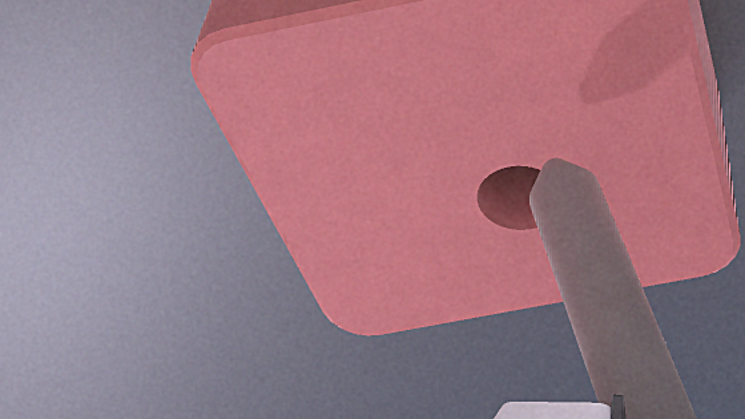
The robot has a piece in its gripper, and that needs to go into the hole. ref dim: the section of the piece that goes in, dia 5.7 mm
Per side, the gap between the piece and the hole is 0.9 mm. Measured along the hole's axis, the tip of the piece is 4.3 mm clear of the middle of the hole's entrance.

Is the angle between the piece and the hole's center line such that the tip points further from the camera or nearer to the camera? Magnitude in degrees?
1 degree further
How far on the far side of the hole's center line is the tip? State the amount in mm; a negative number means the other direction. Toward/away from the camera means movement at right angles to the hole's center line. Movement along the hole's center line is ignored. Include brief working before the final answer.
Tip at [554, 167], hole at [520, 198]
Gap along the axis ≈ 4.3 mm
Pushed straight in, it lands at [554, 134]
Its miss has a component of 65.4 px nearer to the camera
Scale that way ≈ 8.92 px/mm
Offset = 65.4 / 8.92 = 7.3 mm
Final answer: -7.3
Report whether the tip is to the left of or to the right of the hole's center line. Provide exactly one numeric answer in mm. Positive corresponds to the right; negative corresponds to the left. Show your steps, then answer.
Tip at [554, 167], hole at [520, 198]
Gap along the axis ≈ 4.3 mm
Pushed straight in, it lands at [554, 134]
Its miss has a component of 32.8 px to the right
Scale that way ≈ 11.78 px/mm
Offset = 32.8 / 11.78 = 2.8 mm
Final answer: 2.8
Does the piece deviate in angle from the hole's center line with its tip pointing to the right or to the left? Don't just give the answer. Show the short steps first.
Tip at [554, 167]
20 mm back along its center line: [621, 344]
If it were straight, that would be at [552, 354]
The difference has a component of 69.0 px to the right
At about 14.37 px/mm, that's 69.0 / 14.37 = 4.8 mm
Its tail end leans asin(4.8 / 20) = 14° that way, so its tip points to the left
Final answer: Left
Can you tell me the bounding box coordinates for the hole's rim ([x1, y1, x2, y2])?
[477, 166, 563, 229]
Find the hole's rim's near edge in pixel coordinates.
[520, 165]
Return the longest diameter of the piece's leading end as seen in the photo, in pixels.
25
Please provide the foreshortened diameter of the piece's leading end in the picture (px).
19
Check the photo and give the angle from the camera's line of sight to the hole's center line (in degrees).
42
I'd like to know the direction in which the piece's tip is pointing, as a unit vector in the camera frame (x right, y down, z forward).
[-0.30, -0.63, 0.72]
